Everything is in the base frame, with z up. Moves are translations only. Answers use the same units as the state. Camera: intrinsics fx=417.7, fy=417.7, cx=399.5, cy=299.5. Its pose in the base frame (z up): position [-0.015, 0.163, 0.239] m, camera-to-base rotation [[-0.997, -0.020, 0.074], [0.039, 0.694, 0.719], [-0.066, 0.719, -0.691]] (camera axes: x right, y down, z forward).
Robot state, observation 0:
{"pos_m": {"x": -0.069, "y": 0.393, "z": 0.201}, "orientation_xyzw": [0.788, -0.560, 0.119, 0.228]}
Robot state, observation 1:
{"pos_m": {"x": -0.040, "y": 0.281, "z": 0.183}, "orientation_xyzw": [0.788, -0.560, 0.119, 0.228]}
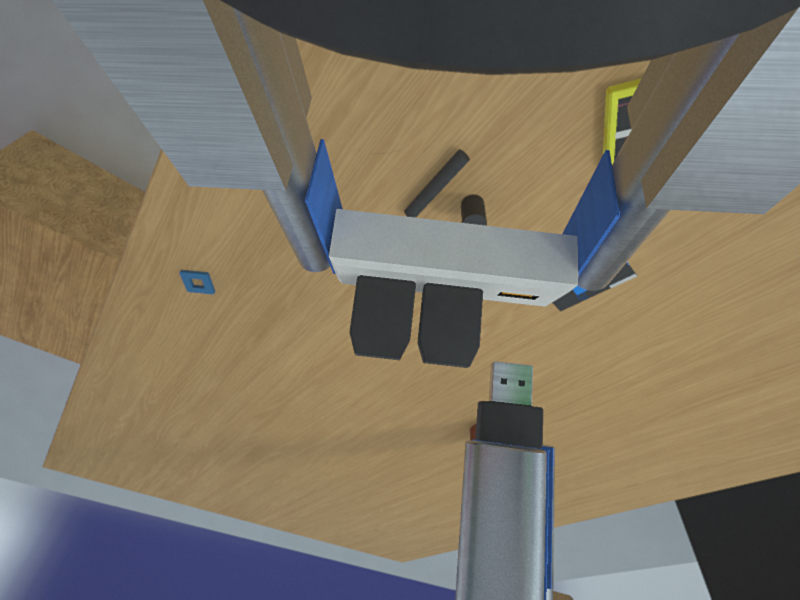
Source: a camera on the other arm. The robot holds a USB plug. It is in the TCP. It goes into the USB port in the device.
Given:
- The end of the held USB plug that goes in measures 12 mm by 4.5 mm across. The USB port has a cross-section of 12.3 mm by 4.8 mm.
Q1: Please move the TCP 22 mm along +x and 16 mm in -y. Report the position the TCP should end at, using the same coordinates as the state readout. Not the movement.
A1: {"x": -0.018, "y": 0.265, "z": 0.183}
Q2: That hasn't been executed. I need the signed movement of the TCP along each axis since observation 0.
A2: {"x": 0.029, "y": -0.112, "z": -0.018}
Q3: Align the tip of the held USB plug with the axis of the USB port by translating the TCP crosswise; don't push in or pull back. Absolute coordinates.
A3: {"x": -0.040, "y": 0.278, "z": 0.185}
